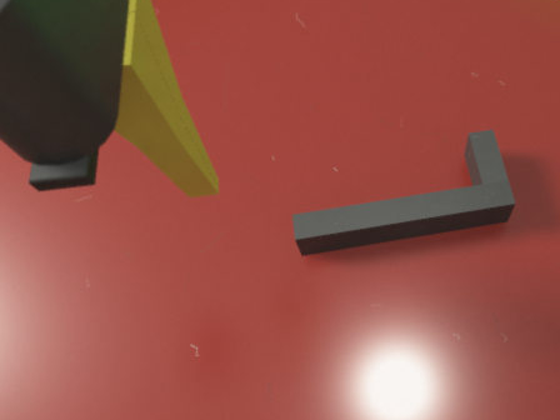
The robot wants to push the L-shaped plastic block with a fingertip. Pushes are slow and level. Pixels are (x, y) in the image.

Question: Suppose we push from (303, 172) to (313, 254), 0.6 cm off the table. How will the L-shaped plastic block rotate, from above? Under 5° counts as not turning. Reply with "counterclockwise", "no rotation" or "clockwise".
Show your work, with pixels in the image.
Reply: In the image, it goes mostly down.
The center of mass is at (422, 206). Projected to the push's height, it's at (422, 212).
The push's line passes left of the center of mass.
Pushing down, left of the center of mass, turns it counterclockwise.
Answer: counterclockwise
